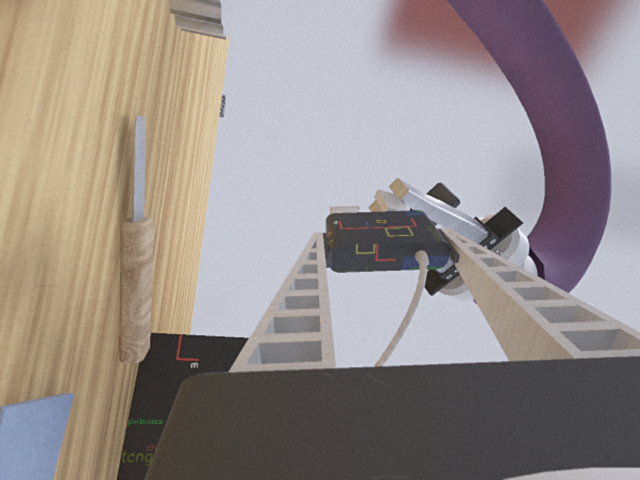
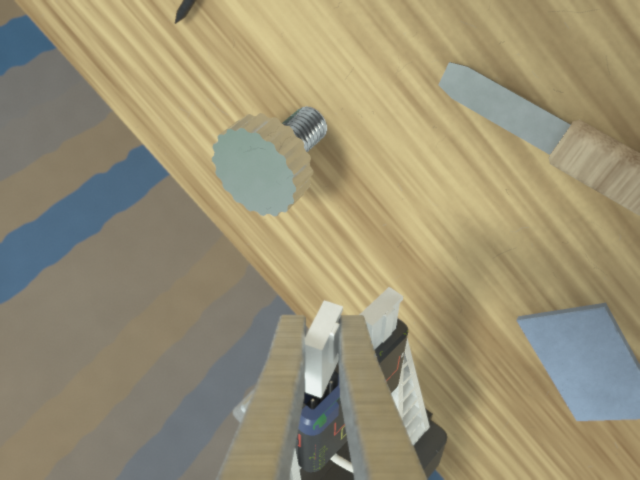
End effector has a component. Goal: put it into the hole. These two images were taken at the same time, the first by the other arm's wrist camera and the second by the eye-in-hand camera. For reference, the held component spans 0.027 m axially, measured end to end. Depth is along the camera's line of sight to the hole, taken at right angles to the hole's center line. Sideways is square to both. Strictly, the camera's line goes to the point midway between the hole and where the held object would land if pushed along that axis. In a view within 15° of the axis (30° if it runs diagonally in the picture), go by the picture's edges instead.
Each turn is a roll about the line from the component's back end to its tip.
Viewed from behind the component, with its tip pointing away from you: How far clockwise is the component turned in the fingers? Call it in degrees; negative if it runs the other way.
22
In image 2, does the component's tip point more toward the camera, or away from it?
away
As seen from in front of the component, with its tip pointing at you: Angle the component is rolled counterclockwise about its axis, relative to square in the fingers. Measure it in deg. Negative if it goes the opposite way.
22
